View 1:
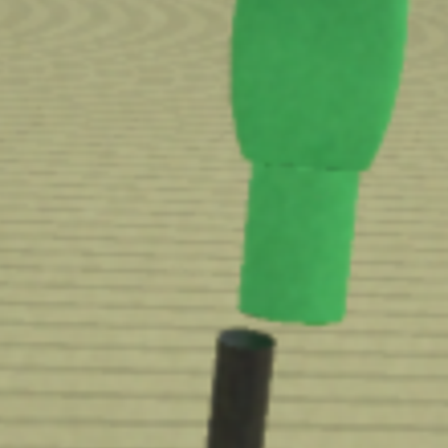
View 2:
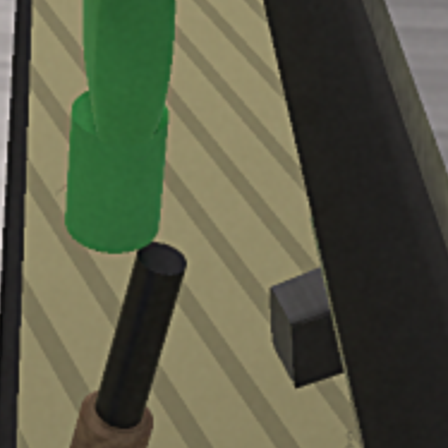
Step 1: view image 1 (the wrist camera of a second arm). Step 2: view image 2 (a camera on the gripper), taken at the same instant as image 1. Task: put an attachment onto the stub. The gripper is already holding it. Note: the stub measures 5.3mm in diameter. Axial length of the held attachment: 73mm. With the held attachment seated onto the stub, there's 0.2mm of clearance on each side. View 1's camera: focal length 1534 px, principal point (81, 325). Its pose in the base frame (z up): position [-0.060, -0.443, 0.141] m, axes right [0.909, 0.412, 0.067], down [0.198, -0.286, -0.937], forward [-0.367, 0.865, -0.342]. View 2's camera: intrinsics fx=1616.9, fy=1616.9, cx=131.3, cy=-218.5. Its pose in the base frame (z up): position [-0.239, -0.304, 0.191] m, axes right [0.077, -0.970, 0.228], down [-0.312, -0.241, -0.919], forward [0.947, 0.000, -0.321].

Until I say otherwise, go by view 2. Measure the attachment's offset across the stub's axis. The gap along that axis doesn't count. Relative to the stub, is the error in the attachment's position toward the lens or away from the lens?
Away from the lens
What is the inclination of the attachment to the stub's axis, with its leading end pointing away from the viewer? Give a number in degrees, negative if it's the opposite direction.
4.3
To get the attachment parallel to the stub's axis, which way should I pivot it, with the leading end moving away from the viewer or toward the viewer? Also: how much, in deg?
toward, 4.3°
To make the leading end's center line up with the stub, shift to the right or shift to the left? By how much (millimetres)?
right, 5.9 mm
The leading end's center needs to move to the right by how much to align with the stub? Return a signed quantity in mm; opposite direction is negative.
5.9
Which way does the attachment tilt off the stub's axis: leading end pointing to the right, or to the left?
right
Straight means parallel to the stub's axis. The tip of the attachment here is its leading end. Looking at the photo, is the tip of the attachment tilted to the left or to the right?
To the right.
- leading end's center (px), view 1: (290, 315)
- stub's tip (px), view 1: (246, 338)
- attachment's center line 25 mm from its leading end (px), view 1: (318, 39)
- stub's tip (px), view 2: (161, 258)
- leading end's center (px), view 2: (111, 225)
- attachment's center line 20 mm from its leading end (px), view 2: (124, 59)
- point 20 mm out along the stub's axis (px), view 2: (209, 91)
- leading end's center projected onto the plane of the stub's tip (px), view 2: (109, 232)
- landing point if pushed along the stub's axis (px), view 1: (289, 325)
